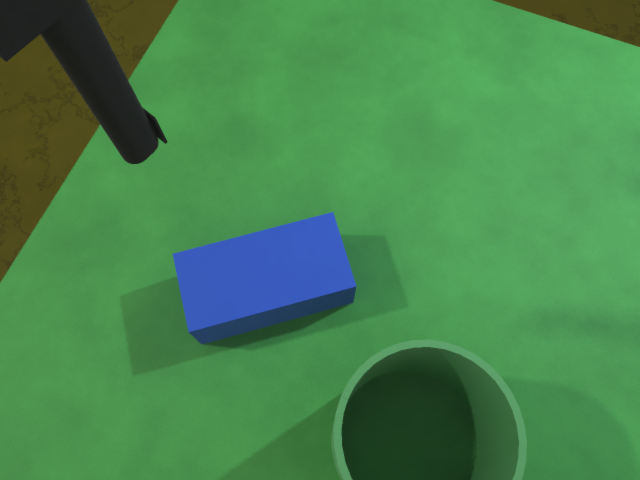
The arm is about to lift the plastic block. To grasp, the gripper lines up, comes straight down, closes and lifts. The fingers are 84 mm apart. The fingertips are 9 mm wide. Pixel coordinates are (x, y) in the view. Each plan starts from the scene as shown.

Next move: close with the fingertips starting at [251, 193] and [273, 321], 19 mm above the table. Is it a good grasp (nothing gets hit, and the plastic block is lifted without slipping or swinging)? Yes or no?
Yes

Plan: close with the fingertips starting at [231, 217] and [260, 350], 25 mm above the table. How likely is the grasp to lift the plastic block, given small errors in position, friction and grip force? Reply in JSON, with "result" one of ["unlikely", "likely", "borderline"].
{"result": "likely"}

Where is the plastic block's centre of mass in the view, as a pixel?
[266, 279]

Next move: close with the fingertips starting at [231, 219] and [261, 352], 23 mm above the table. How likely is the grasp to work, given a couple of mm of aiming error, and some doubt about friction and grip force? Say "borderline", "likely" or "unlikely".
likely

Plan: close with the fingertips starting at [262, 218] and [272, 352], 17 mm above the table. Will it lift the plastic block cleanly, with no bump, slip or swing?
Yes

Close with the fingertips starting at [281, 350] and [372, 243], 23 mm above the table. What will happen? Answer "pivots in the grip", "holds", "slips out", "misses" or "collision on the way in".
slips out

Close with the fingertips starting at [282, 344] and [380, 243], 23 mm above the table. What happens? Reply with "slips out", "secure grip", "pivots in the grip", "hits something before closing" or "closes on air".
slips out

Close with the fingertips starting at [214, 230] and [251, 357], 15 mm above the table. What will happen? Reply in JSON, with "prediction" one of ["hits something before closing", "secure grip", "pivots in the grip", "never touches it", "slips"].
{"prediction": "secure grip"}

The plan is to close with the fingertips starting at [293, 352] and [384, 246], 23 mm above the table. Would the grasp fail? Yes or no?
Yes

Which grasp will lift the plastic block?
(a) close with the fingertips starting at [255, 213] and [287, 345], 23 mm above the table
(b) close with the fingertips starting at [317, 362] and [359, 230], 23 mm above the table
(a)
